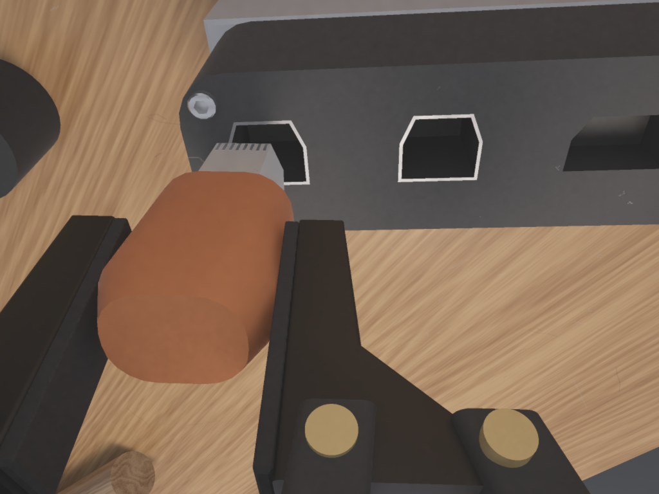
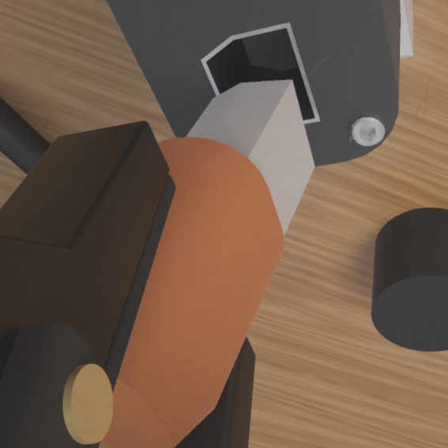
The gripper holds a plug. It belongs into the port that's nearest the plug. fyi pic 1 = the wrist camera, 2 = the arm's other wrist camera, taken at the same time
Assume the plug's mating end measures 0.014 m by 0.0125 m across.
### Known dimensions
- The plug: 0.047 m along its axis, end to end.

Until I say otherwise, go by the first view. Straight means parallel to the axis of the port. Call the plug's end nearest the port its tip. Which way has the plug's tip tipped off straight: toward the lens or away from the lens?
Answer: Away from the lens, by 9.3°.
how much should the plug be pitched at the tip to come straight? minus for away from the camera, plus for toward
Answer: +9.3°
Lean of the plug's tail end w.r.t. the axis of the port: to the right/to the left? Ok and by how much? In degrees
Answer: Left, 2.5°
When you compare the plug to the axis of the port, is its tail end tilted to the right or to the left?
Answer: Left
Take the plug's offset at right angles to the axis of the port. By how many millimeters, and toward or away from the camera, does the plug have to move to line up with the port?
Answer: 2 mm toward the camera.
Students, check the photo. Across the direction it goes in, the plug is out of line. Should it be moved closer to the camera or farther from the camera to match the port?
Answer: Closer
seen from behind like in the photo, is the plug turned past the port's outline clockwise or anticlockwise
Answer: clockwise
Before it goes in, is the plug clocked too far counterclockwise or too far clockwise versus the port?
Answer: clockwise
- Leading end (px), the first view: [246, 175]
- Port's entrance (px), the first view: [267, 154]
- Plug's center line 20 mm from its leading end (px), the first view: [224, 224]
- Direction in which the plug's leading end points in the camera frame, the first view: [0.03, -0.51, 0.86]
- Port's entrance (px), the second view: [259, 84]
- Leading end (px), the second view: [263, 125]
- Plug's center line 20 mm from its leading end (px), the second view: [210, 218]
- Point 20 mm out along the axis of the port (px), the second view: [232, 166]
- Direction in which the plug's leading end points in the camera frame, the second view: [0.27, -0.71, 0.65]
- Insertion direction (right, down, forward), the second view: [0.10, -0.72, 0.69]
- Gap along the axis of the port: 6 mm
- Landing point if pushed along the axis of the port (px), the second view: [270, 102]
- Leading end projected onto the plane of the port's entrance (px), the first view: [251, 157]
